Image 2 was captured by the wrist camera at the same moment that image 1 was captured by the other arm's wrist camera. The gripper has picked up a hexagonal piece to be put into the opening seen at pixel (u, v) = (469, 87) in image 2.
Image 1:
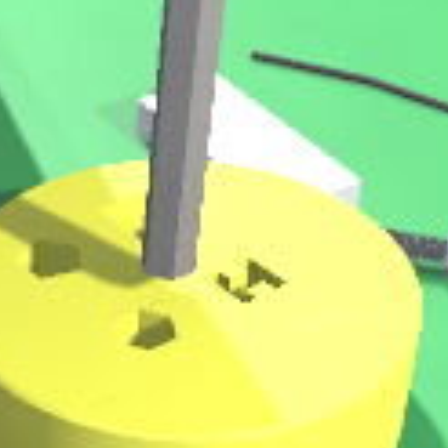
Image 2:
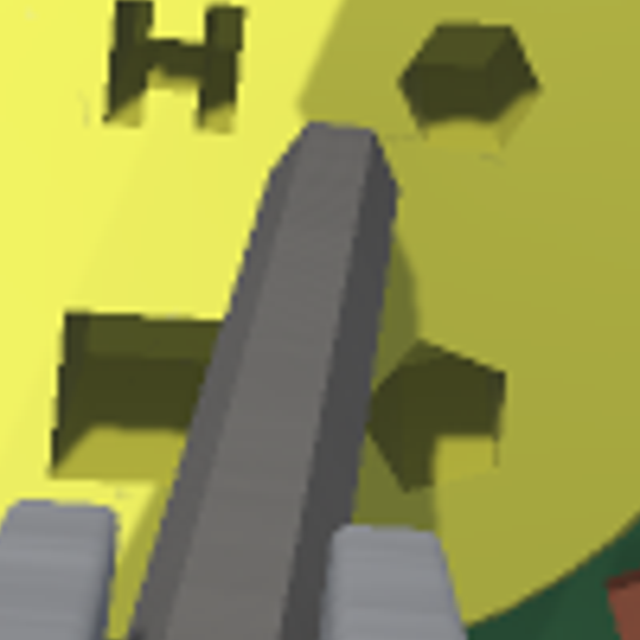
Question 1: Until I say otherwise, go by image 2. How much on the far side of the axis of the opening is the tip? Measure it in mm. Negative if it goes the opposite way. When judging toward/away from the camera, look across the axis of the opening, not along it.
5.0

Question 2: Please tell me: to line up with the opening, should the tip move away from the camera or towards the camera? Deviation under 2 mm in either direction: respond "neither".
towards

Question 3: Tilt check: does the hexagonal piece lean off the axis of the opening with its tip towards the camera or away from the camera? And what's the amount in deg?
towards, 1 deg

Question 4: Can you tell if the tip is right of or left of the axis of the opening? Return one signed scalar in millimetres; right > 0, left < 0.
-11.8
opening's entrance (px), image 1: (144, 329)
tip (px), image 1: (168, 265)
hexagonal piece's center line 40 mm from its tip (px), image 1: (187, 67)
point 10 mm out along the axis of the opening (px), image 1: (147, 285)
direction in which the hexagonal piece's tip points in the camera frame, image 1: [0.01, 0.78, 0.63]
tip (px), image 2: (334, 180)
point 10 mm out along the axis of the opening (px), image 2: (476, 125)
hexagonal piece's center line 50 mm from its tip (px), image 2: (260, 509)
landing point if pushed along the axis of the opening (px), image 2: (335, 155)
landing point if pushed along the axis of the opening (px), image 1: (166, 290)
